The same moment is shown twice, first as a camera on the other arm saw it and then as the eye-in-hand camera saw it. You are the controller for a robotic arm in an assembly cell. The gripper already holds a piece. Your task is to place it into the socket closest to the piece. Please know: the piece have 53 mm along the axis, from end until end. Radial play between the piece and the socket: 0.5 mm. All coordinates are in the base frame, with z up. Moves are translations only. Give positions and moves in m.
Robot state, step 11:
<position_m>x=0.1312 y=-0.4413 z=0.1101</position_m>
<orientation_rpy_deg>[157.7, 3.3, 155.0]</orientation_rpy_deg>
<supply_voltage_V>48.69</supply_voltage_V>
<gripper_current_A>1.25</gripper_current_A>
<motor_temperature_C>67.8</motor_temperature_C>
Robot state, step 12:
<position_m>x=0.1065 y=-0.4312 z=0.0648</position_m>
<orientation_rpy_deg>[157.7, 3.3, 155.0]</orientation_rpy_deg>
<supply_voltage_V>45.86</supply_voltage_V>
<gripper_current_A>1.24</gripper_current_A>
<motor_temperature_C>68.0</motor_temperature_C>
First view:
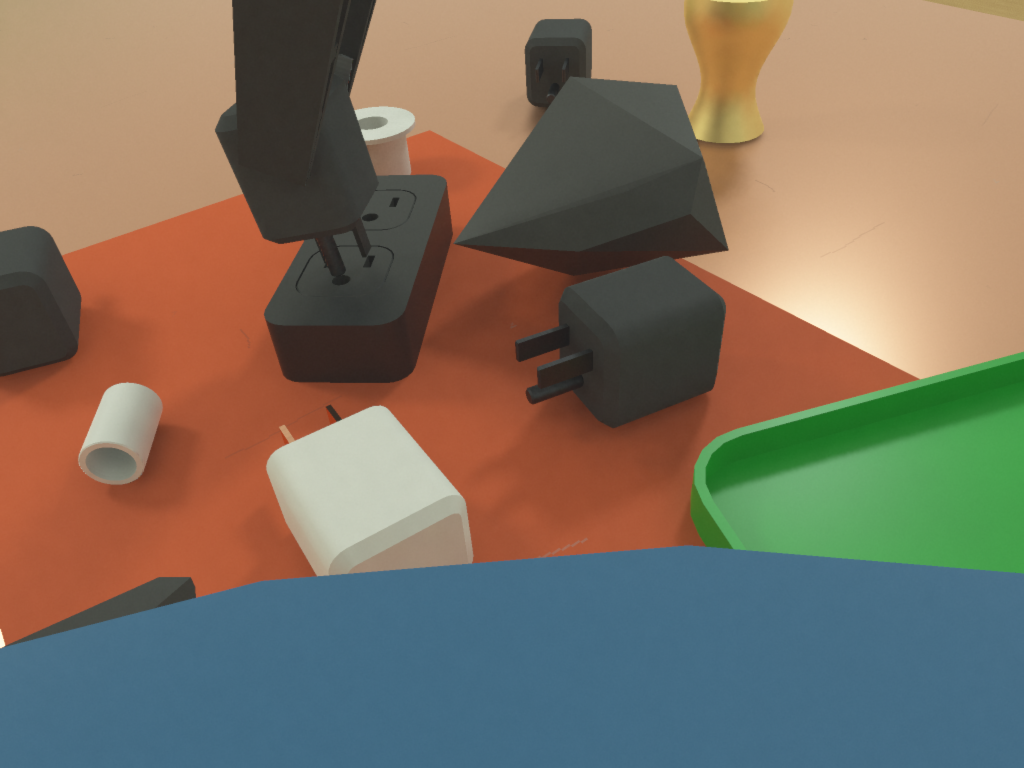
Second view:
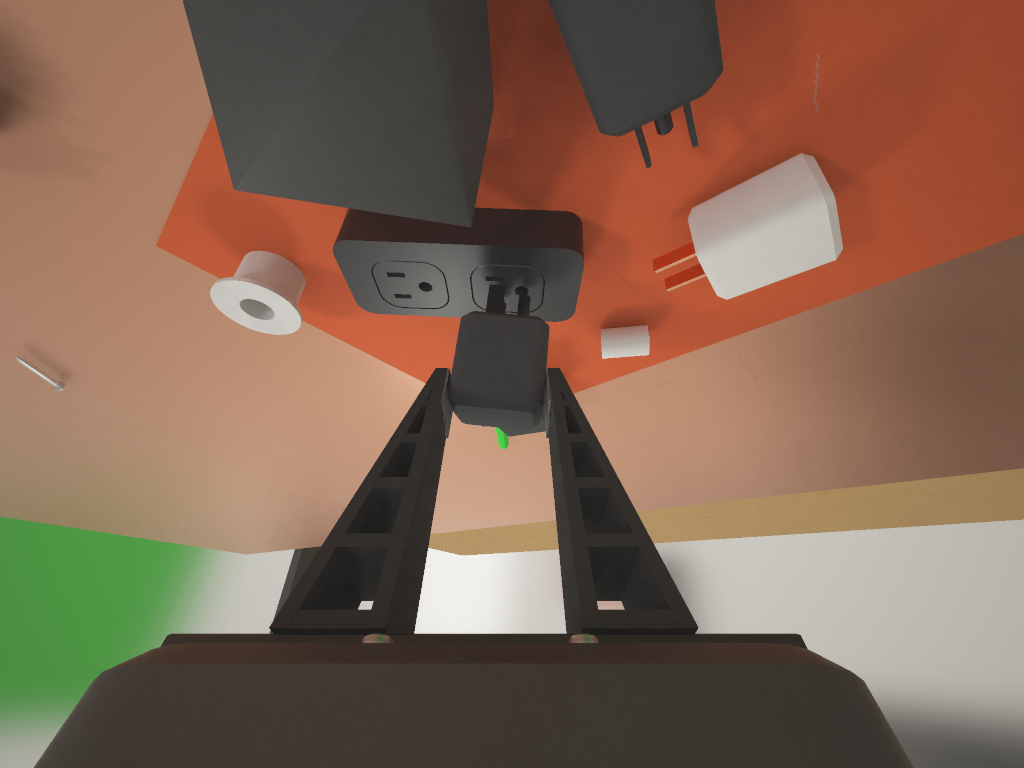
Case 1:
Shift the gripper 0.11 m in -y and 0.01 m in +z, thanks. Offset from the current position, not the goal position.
x=0.0000 y=-0.1100 z=0.0100
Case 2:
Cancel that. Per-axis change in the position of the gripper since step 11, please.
x=-0.0247 y=0.0101 z=-0.0453
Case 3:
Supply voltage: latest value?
45.86 V
